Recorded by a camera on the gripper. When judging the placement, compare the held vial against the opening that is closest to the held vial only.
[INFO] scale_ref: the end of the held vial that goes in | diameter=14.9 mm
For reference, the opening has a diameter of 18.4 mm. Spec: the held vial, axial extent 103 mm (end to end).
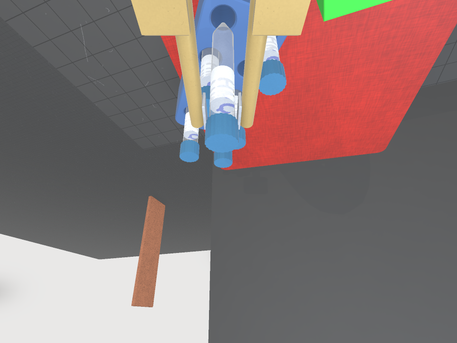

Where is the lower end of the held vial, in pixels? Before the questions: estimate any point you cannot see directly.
(223, 24)

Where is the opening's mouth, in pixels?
(223, 19)

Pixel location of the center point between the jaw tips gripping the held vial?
(222, 122)

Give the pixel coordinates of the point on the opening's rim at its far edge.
(223, 31)

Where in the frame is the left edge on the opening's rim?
(210, 19)

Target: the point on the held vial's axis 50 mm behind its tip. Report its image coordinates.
(222, 74)

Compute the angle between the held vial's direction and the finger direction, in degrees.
90 degrees

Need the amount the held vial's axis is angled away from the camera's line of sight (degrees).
33 degrees

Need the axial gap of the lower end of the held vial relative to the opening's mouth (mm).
6.6 mm

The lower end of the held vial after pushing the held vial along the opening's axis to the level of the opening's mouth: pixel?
(223, 19)

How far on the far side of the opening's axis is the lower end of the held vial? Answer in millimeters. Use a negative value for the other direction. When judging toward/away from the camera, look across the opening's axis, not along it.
0.3

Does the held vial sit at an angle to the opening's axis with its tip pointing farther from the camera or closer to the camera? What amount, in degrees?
closer, 3 degrees

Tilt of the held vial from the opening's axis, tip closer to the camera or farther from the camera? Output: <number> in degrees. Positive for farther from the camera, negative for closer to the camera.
-3
